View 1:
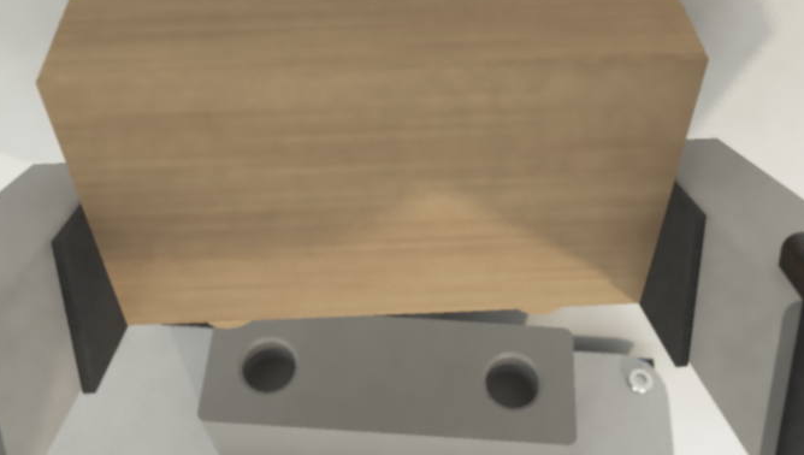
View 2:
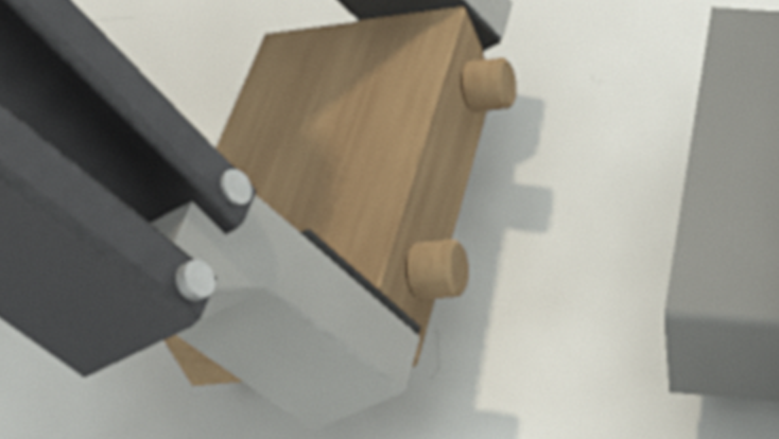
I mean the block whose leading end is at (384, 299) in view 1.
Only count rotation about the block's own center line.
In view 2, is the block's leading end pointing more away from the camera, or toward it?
Toward
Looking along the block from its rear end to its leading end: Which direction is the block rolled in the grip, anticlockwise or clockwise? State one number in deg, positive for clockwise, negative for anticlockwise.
0
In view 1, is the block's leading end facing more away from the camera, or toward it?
Away
